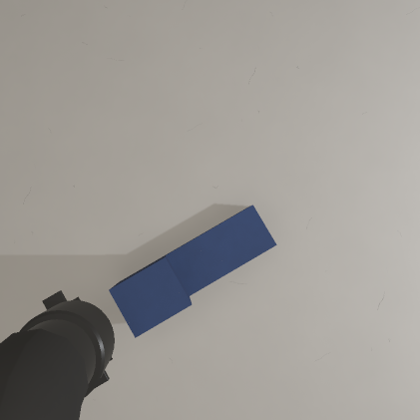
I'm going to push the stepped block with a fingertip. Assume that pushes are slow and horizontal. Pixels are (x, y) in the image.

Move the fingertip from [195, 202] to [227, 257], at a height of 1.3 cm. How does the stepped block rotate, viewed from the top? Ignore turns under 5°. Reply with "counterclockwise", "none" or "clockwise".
clockwise
